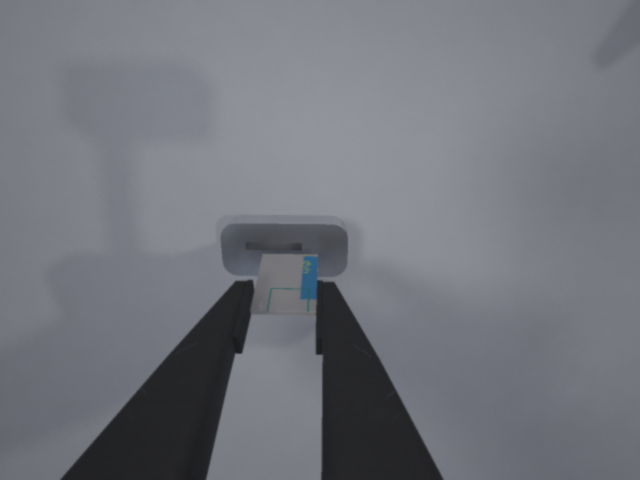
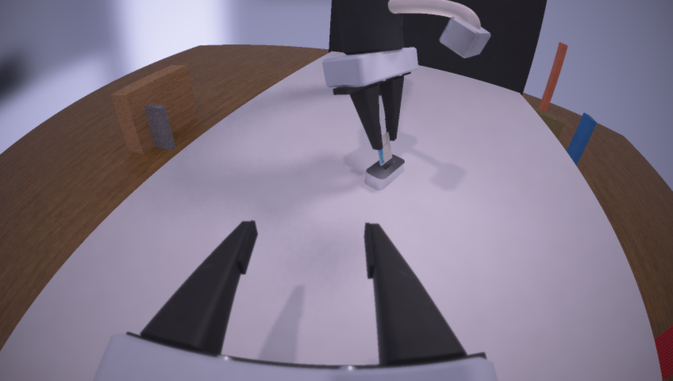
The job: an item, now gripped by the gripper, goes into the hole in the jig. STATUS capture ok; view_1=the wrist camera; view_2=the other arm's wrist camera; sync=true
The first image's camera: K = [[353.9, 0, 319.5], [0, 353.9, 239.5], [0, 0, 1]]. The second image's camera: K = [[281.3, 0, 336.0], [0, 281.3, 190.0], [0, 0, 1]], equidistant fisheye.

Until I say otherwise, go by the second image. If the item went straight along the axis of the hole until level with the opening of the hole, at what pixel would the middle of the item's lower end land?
(385, 167)
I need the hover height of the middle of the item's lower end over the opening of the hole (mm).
8.0
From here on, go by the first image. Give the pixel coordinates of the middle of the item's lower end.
(290, 255)
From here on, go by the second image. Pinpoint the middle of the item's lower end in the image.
(386, 161)
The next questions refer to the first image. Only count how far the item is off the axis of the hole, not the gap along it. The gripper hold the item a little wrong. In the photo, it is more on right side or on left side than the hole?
Right side
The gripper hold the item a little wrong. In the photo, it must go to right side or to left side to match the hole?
Left side
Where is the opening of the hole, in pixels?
(273, 246)
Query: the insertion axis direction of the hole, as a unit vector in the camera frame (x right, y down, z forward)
[0.01, -0.31, 0.95]
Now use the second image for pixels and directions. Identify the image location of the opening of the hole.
(389, 164)
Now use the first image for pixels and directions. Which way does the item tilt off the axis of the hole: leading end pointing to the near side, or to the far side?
near side
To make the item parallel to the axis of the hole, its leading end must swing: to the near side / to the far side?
far side
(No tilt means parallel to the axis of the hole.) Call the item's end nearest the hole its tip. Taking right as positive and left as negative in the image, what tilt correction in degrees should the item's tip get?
6°
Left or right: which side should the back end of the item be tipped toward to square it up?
Left
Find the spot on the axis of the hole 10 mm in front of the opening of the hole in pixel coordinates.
(270, 254)
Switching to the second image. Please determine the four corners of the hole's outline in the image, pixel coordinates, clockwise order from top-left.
(383, 168), (393, 160), (396, 161), (385, 169)
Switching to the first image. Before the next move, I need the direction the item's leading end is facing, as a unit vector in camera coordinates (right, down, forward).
[0.02, -0.62, 0.78]
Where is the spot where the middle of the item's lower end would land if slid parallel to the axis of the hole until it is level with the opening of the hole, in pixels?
(292, 249)
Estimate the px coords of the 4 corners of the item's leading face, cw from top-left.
(262, 253), (318, 254), (318, 257), (263, 257)
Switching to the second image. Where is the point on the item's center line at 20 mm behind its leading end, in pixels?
(383, 145)
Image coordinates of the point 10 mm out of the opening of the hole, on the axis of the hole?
(391, 157)
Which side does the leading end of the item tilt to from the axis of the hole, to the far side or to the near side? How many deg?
9° to the near side
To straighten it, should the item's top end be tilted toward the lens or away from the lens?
Toward the lens, 9 degrees.
